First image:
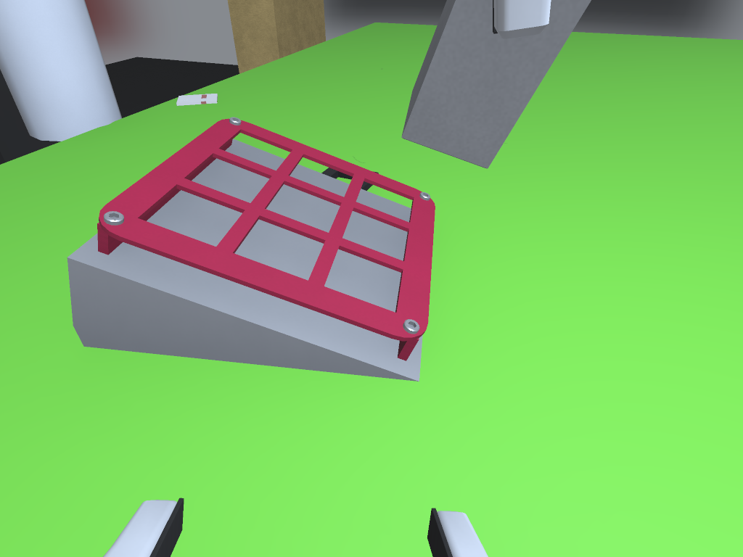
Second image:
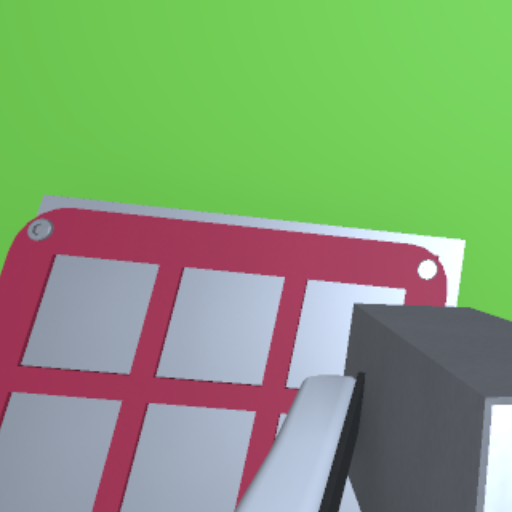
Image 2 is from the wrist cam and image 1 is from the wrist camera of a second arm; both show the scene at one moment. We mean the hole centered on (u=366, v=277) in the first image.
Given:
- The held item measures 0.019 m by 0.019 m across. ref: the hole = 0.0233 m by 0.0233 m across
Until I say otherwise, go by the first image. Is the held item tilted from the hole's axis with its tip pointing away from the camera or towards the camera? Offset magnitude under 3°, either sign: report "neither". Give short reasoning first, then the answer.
Tip at (447, 129)
10 mm back along its center line: (467, 87)
If it were straight, that would be at (468, 83)
The difference has a component of 2.5 px towards the camera
At about 1.04 px/mm, that's 2.5 / 1.04 = 2.4 mm
Its back end leans asin(2.4 / 10) = 14° that way, so its tip points away from the camera
=> Away
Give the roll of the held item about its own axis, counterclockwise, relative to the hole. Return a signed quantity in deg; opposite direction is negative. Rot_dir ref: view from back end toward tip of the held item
3
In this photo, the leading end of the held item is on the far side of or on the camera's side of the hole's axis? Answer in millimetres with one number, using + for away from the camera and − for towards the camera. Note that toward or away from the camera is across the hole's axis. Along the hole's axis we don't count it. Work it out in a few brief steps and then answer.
Tip at (447, 129), hole at (366, 277)
Gap along the axis ≈ 57.9 mm
Pushed straight in, it lands at (362, 312)
Its miss has a component of 33.7 px towards the camera
Scale that way ≈ 2.02 px/mm
Offset = 33.7 / 2.02 = 16.7 mm
=> -16.7
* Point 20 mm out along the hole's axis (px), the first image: (388, 227)
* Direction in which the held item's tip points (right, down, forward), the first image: [-0.28, 0.57, 0.77]
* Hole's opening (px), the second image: (347, 337)
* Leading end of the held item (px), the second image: (405, 368)
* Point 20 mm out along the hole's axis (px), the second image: (333, 346)
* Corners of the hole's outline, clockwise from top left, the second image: (306, 279), (405, 289), (388, 397), (284, 388)
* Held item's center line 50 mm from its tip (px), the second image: (500, 456)
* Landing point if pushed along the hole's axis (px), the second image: (421, 336)
